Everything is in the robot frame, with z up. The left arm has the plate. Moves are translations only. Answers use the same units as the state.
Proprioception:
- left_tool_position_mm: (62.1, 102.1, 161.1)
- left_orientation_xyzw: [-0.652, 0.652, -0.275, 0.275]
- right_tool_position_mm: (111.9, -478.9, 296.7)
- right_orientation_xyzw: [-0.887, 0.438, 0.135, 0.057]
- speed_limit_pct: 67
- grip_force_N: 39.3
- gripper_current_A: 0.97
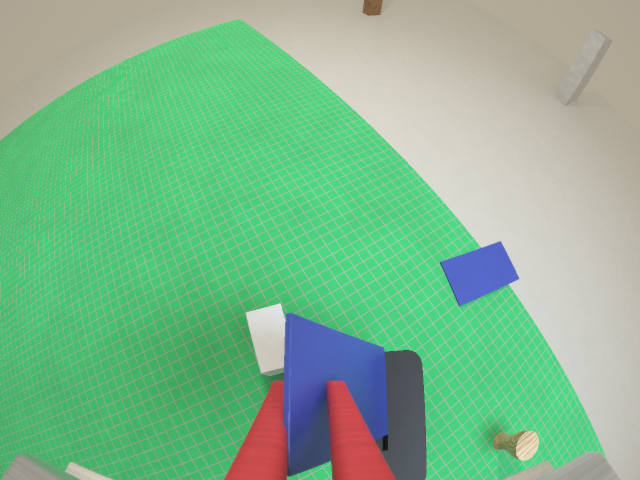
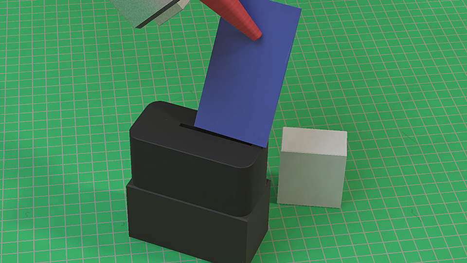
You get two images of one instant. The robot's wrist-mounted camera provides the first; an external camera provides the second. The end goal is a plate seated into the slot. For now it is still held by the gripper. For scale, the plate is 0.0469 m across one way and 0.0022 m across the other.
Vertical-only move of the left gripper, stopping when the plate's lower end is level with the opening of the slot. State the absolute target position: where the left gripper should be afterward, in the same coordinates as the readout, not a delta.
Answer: (62.1, 102.1, 159.9)
